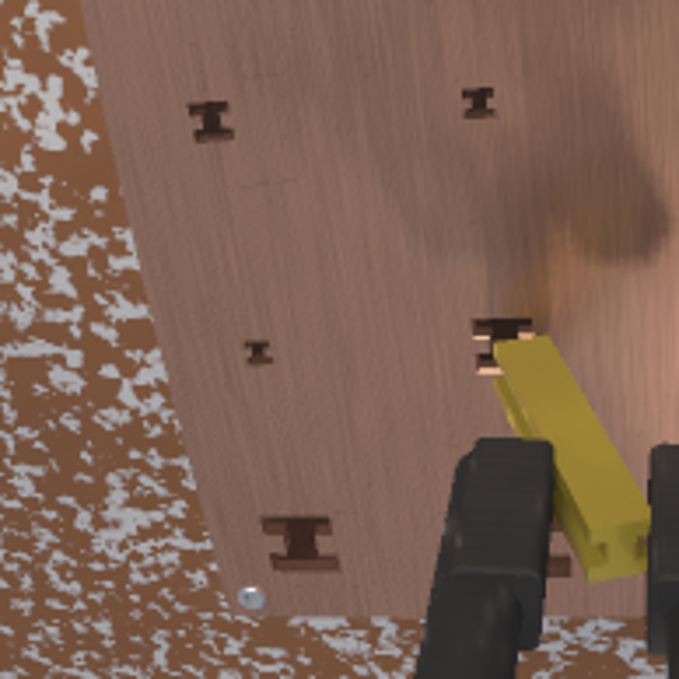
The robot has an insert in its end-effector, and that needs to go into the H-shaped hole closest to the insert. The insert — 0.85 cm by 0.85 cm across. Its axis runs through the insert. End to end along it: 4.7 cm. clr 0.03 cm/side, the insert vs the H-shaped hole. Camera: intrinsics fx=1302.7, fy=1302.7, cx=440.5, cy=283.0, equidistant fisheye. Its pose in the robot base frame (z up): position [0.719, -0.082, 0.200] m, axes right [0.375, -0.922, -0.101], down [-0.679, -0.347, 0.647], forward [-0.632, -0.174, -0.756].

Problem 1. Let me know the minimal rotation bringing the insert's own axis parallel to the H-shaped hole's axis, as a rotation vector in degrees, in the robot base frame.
[-17, -9, 4]

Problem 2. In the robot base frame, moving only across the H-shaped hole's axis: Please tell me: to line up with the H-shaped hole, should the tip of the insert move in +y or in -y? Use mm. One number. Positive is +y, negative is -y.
2.9

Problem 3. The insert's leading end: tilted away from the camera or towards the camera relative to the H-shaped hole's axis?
Away

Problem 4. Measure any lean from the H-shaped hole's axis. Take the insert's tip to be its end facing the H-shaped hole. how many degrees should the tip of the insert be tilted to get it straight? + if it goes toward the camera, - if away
+4°

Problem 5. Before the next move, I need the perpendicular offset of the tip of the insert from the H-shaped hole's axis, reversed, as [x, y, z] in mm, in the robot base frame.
[-0.4, 2.9, -0.2]

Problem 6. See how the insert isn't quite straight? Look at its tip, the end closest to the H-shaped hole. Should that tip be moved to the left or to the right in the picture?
Right

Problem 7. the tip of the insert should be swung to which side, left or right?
right

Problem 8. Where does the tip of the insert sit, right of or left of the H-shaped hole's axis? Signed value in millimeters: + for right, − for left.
2.9

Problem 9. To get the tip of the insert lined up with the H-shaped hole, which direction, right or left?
Left

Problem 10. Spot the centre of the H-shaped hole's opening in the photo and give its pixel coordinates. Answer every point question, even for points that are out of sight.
[504, 345]

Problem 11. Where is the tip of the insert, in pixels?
[521, 362]

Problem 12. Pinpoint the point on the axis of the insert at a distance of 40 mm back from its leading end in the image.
[604, 518]

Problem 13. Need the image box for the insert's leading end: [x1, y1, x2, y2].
[493, 335, 548, 389]

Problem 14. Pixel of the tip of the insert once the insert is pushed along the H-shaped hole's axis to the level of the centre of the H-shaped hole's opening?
[522, 350]

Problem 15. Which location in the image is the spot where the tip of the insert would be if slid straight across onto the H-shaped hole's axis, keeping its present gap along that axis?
[502, 357]
